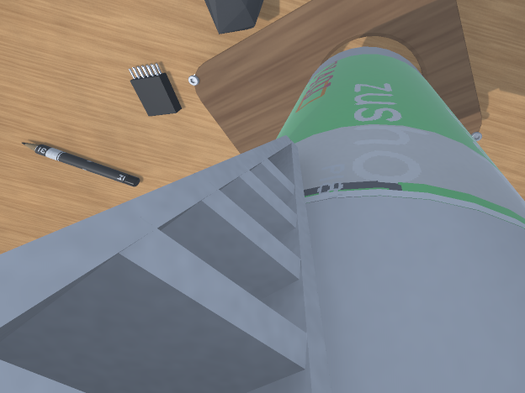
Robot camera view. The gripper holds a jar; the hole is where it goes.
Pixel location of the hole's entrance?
(369, 93)

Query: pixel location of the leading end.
(363, 110)

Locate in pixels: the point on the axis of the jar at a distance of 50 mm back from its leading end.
(366, 171)

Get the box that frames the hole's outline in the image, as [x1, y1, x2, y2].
[316, 36, 423, 138]

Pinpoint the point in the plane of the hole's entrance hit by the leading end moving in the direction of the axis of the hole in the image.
(360, 87)

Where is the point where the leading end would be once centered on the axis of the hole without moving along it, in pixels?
(374, 116)

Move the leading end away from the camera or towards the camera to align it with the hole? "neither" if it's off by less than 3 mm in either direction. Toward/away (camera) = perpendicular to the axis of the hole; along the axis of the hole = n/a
Away

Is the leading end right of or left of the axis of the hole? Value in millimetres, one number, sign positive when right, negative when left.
-5

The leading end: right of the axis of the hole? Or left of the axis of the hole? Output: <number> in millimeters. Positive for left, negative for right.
+5

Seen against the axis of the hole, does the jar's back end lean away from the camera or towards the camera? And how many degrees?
Towards, 2°

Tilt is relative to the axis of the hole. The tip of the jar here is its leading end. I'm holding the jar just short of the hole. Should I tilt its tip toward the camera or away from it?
Toward the camera.

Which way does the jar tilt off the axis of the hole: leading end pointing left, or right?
Right
